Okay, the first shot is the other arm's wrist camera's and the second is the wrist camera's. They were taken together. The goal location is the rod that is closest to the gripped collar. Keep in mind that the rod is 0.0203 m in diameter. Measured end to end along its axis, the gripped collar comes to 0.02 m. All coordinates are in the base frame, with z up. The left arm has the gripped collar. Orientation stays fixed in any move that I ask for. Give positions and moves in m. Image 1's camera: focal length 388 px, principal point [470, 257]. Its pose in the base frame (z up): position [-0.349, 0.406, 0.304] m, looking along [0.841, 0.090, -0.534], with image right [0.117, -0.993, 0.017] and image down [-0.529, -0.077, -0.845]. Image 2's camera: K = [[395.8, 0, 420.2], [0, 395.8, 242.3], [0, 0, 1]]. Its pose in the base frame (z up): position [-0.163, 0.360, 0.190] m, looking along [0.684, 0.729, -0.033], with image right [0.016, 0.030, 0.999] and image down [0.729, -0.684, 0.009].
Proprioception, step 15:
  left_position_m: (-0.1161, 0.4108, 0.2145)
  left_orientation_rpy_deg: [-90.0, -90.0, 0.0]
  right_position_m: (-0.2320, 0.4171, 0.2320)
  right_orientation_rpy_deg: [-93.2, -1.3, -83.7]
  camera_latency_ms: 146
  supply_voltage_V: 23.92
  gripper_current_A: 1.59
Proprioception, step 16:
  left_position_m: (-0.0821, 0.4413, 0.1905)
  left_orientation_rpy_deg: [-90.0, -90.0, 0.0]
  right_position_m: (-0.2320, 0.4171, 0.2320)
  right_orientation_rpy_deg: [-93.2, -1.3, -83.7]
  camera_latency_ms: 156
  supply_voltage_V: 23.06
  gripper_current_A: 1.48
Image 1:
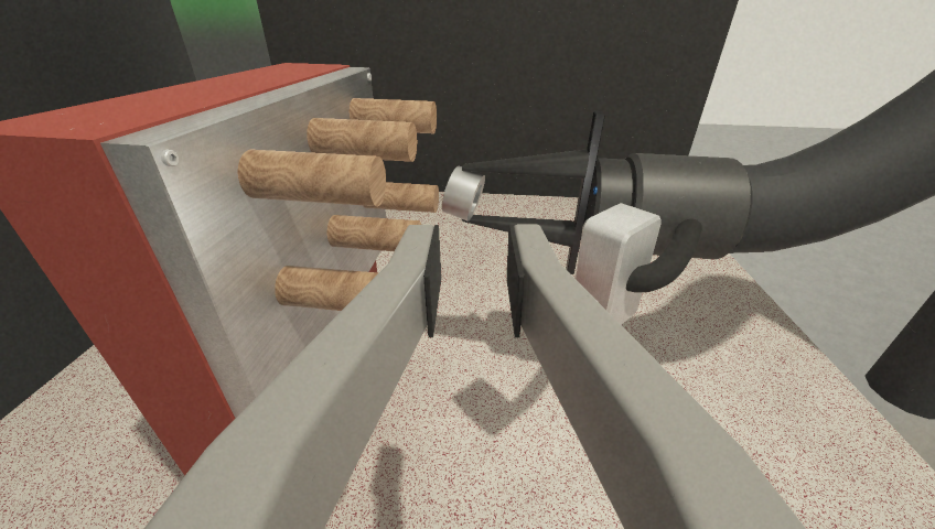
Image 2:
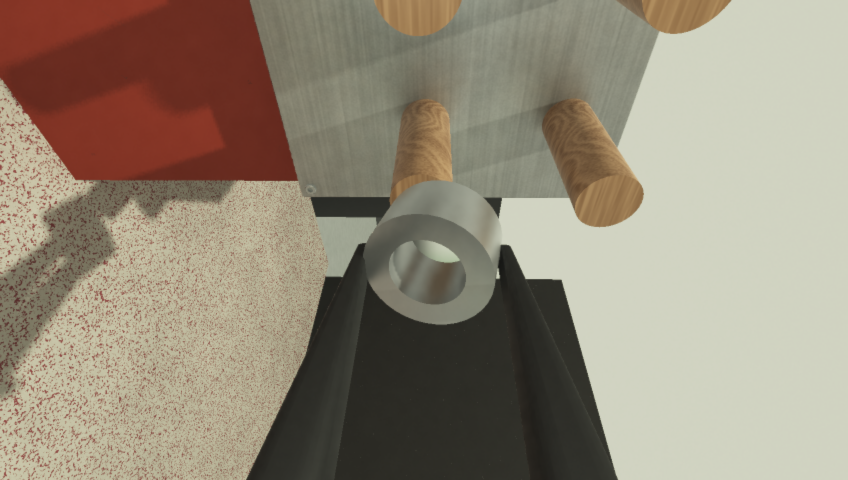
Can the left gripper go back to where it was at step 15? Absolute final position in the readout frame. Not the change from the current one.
(-0.1161, 0.4108, 0.2145)

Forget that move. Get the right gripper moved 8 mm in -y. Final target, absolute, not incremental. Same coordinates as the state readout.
(-0.2320, 0.4091, 0.2320)

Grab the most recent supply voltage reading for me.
23.06 V
